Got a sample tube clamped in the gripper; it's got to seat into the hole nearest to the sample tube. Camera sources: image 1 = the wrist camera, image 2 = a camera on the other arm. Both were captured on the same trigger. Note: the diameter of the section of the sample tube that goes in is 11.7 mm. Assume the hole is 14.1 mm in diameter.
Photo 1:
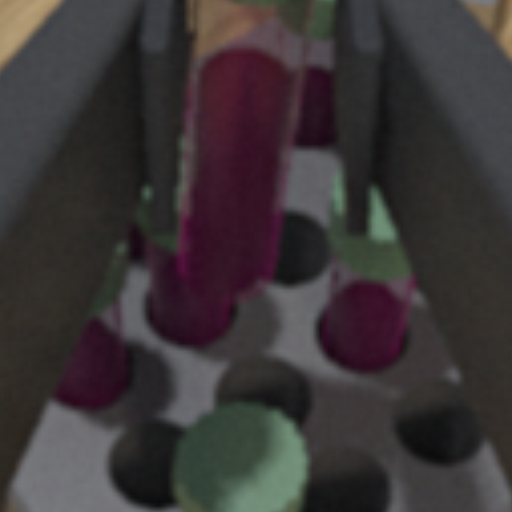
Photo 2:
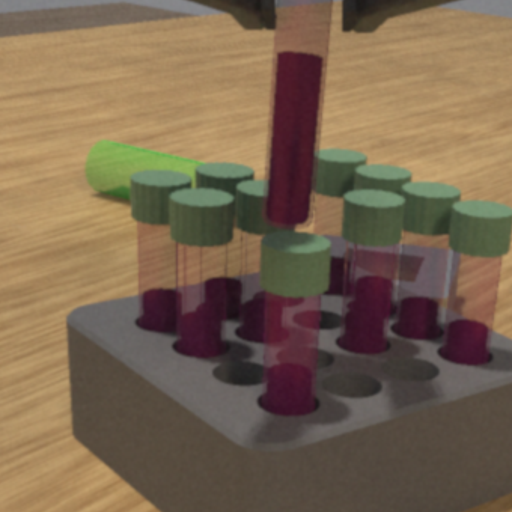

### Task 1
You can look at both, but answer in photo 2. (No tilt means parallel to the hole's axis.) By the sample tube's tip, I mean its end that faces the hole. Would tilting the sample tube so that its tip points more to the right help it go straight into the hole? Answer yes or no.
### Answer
yes
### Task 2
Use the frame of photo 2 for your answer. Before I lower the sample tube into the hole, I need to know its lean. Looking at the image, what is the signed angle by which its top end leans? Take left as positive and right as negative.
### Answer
-2°
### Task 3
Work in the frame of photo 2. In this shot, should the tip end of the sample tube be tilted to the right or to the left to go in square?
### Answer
It should be tilted to the right.
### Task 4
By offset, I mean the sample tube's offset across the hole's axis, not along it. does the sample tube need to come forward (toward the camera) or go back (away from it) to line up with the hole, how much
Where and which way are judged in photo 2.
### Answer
forward, 2.3 mm
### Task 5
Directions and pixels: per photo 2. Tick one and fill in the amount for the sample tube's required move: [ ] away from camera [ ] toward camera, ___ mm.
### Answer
Toward camera, 2.3 mm
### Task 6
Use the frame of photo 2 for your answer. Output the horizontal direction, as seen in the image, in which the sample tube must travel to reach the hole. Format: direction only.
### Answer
right
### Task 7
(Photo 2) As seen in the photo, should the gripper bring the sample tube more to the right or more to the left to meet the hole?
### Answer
It should bring it more to the right.
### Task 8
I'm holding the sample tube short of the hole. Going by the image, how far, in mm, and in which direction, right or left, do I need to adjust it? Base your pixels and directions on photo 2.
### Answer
5.8 mm, right
